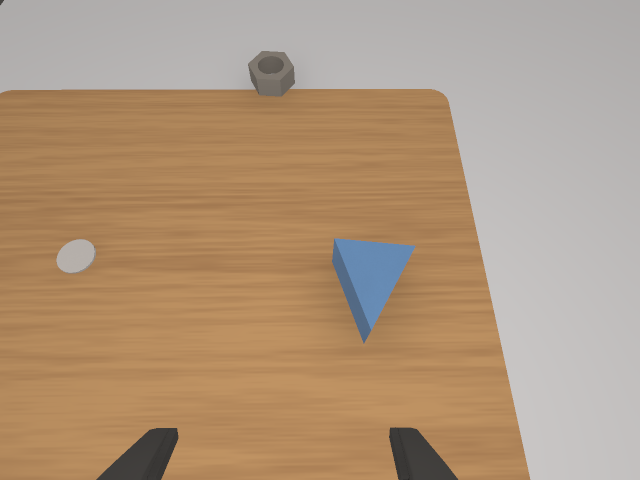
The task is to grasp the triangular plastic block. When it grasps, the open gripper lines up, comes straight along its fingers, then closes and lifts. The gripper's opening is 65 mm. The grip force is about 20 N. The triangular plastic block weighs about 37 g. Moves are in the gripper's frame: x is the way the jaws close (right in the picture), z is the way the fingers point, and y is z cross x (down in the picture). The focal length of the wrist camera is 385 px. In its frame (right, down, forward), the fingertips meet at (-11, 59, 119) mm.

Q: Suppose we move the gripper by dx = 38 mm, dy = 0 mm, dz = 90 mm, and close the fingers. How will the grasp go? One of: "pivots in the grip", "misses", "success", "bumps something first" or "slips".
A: slips

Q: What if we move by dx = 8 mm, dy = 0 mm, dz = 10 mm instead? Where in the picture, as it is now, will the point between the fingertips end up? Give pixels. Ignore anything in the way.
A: (309, 407)

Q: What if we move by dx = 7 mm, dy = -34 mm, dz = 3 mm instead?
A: (306, 330)

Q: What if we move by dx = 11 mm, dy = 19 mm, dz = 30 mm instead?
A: (319, 409)
